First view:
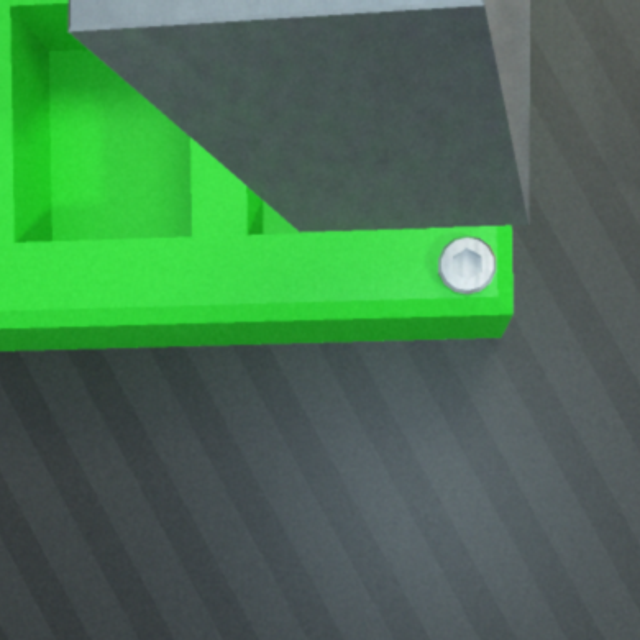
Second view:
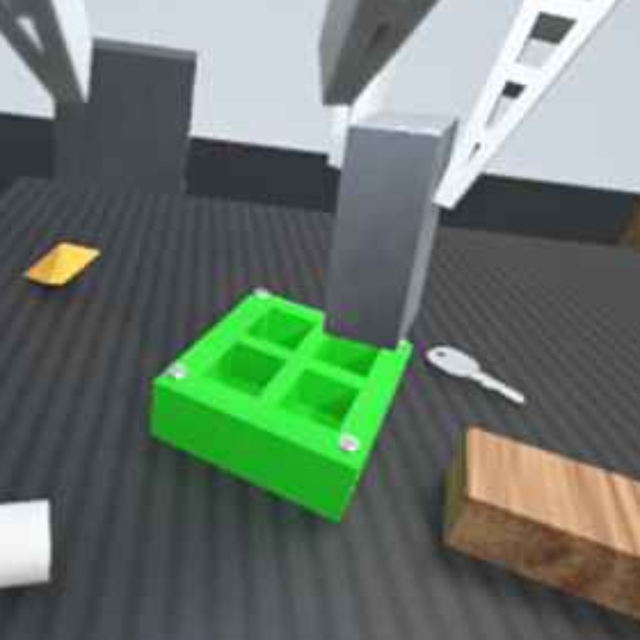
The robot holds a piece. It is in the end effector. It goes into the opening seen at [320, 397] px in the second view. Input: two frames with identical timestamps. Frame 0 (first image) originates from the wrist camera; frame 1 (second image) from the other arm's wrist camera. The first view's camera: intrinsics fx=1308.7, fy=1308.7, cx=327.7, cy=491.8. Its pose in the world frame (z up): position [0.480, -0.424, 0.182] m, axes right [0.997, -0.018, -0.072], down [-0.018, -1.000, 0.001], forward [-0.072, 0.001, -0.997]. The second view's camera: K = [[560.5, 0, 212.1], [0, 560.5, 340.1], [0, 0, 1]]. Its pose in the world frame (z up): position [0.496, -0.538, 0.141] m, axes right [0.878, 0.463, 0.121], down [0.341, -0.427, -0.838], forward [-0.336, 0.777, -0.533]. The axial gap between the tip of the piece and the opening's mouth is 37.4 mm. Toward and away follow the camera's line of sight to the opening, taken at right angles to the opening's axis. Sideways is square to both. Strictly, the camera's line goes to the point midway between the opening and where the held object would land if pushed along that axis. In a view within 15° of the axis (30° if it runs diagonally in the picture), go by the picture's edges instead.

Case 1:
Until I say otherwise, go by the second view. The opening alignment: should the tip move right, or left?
Left
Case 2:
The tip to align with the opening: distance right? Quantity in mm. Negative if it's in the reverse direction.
-8.2
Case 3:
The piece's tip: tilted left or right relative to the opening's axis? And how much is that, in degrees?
Right, 7°
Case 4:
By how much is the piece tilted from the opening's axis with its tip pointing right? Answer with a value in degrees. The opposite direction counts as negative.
7
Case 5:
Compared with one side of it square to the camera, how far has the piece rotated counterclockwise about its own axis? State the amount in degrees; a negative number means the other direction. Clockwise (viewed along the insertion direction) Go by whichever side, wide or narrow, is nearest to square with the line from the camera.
-11
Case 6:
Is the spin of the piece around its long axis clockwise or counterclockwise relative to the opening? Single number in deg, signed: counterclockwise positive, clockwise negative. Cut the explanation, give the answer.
-1
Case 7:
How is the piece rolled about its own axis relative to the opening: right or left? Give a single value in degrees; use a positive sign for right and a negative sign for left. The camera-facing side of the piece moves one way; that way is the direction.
-1
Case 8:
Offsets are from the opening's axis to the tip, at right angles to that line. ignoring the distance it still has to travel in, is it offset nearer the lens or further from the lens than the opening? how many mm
nearer the lens, 9.1 mm
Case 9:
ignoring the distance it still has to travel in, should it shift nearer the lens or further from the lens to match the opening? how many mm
further from the lens, 9.1 mm
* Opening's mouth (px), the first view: [336, 111]
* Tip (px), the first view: [413, 75]
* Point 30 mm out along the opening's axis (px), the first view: [315, 21]
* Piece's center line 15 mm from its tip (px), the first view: [389, 18]
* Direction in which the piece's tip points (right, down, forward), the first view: [0.19, -0.01, 0.98]
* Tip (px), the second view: [370, 323]
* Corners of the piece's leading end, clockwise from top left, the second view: [350, 297], [417, 312], [395, 353], [320, 334]
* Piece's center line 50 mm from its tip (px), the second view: [401, 145]
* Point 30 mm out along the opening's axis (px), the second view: [341, 323]
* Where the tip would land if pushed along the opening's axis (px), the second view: [339, 420]
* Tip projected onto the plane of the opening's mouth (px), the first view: [415, 174]
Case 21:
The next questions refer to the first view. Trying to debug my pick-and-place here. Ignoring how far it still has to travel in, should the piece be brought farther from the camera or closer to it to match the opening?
Farther
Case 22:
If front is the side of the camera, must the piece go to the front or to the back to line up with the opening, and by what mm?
To the back, 8.9 mm.
